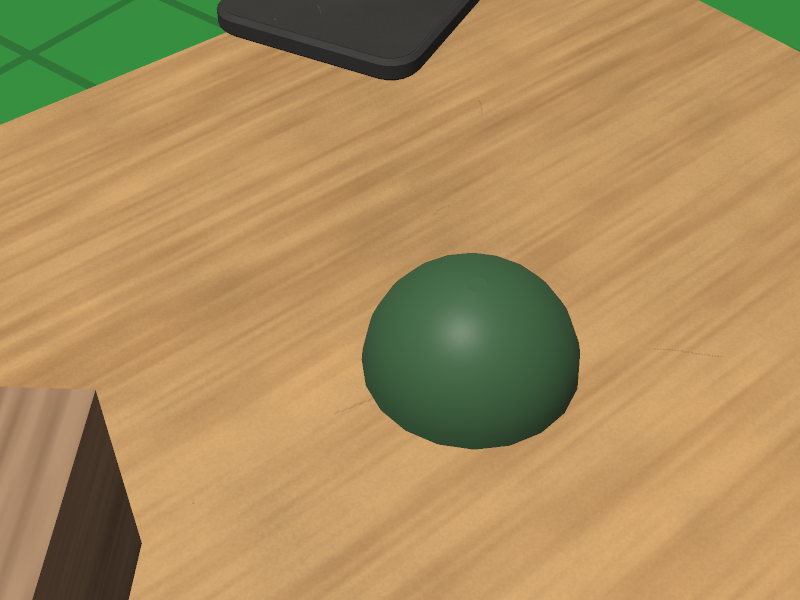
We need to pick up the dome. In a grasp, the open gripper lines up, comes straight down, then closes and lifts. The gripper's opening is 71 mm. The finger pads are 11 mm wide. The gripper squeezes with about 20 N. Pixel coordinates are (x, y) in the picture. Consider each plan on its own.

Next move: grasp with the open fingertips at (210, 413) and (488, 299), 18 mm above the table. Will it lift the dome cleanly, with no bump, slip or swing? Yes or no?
No

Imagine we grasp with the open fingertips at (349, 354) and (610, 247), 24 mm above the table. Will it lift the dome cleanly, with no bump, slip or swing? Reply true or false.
false
